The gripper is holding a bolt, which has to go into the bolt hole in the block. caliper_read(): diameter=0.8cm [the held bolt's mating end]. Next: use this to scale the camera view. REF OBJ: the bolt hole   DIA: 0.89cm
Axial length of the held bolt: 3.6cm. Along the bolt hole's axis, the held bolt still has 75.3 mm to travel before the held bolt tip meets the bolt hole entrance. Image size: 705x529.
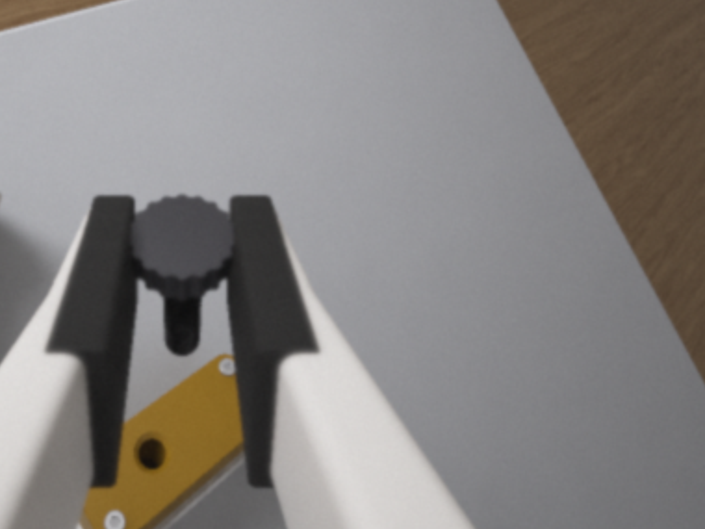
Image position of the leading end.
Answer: [182, 340]

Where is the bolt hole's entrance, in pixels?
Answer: [152, 452]

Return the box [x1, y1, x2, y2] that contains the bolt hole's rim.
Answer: [138, 436, 166, 468]

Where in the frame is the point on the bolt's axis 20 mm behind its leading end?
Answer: [182, 285]

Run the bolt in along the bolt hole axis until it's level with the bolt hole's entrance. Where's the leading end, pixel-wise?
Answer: [146, 452]

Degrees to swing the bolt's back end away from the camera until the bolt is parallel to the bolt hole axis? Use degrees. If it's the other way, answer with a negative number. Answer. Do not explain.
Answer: -1

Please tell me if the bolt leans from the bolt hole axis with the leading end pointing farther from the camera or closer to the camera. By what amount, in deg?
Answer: 1° closer

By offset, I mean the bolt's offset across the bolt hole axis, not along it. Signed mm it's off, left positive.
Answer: 2 mm

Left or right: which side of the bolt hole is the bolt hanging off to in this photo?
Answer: left

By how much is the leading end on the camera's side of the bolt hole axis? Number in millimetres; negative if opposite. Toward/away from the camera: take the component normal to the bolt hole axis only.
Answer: +1

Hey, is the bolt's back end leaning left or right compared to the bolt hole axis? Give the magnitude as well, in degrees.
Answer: 9° left

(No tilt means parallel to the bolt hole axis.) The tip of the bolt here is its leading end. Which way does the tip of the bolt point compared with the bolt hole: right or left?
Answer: Right
